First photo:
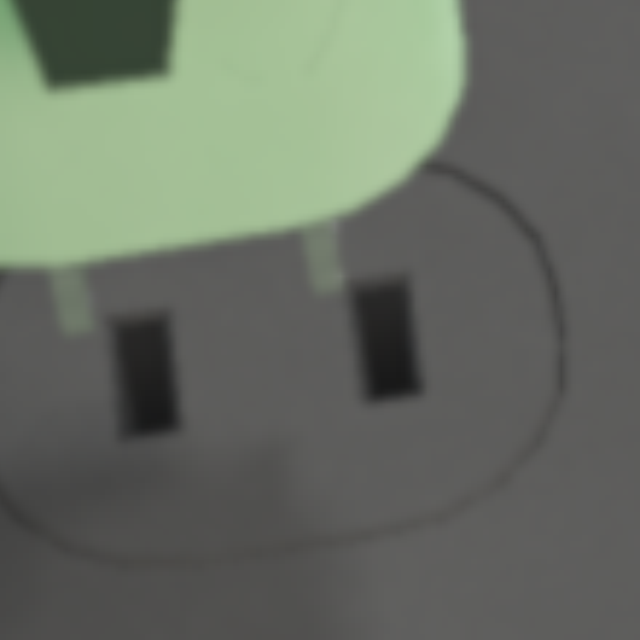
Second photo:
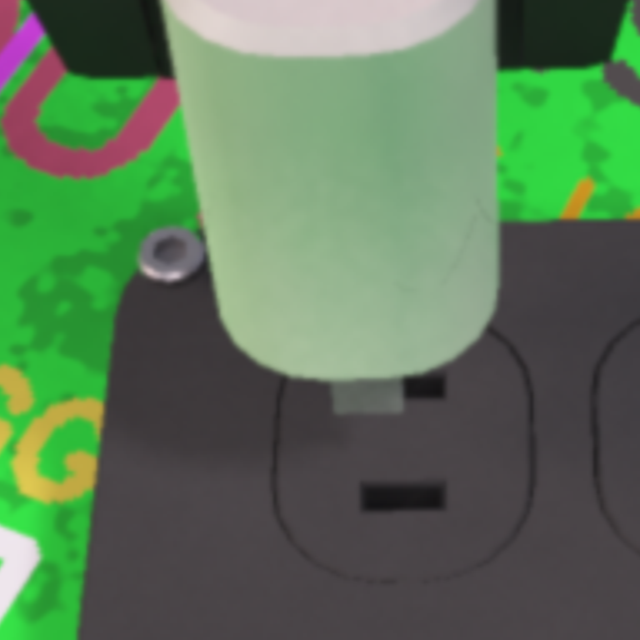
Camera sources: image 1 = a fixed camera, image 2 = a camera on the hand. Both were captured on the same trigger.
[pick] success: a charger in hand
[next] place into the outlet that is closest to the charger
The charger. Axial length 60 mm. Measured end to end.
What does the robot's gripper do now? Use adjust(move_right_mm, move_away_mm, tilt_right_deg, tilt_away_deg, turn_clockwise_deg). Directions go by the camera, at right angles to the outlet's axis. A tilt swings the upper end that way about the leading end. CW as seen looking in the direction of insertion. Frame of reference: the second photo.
adjust(2.6, -2.5, 0, 0, 1)
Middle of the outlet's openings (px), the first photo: (264, 355)
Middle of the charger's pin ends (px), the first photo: (198, 267)
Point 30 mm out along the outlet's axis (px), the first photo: (193, 1)
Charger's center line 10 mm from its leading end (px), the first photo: (173, 149)
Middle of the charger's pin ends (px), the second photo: (369, 351)
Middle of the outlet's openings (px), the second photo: (404, 439)
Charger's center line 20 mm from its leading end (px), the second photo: (357, 222)
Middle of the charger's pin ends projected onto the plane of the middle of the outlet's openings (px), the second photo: (376, 420)
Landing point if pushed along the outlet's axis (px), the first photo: (227, 404)
